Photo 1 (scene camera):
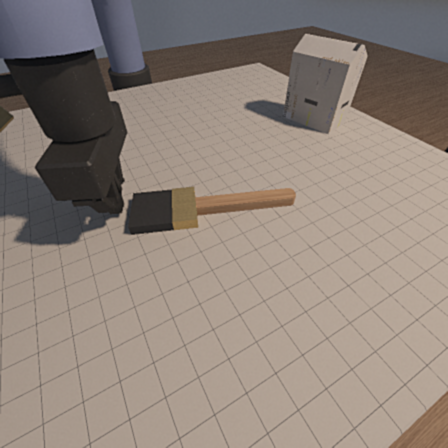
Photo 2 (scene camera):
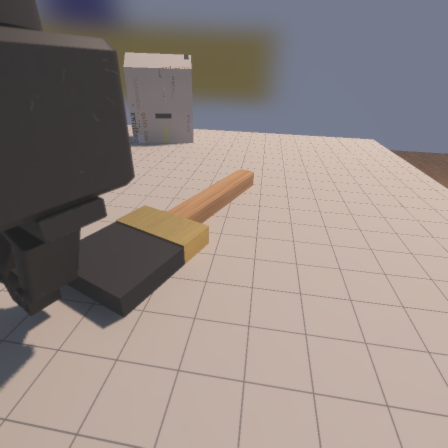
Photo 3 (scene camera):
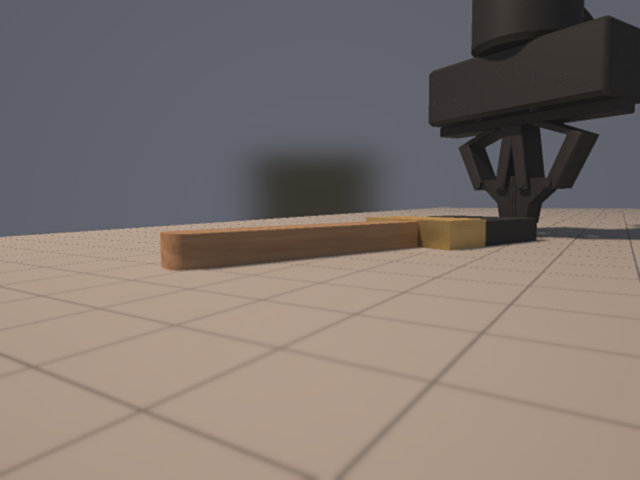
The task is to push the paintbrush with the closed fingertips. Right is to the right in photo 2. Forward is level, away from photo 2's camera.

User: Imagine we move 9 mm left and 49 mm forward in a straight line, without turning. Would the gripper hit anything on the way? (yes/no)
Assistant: yes
